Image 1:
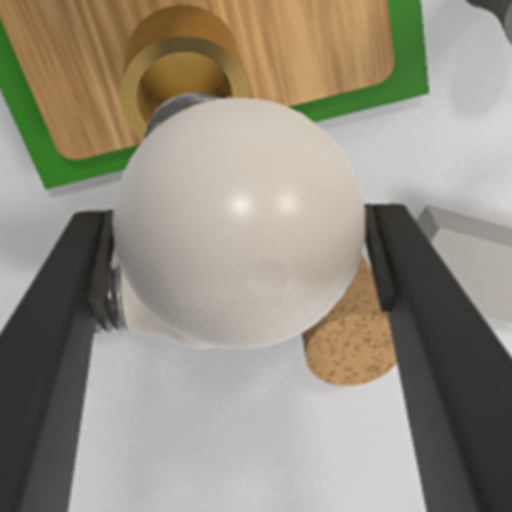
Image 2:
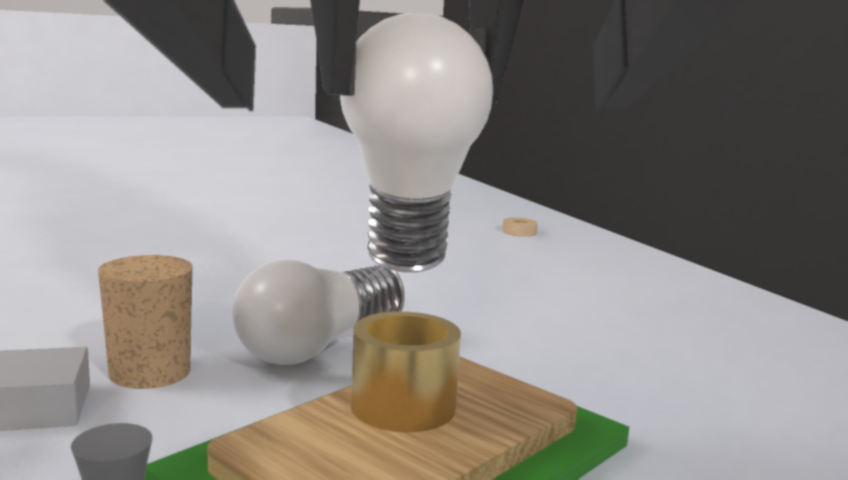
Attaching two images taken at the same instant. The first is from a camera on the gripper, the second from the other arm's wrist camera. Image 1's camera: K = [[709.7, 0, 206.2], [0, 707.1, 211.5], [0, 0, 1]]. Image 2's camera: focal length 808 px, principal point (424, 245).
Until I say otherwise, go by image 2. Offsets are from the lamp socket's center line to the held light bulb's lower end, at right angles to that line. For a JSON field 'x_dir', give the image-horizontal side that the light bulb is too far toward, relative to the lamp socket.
left
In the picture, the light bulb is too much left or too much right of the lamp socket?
Too much left
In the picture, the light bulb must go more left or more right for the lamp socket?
More right
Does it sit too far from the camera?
No.
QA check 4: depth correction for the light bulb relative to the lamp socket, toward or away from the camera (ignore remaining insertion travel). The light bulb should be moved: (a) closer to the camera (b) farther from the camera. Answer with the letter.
b
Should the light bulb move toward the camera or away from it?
away
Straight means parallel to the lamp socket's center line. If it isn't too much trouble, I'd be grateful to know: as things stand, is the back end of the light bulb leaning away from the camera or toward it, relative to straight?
Toward
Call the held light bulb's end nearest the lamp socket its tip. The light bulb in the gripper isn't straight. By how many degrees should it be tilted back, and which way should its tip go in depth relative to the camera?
13°, tip toward the camera
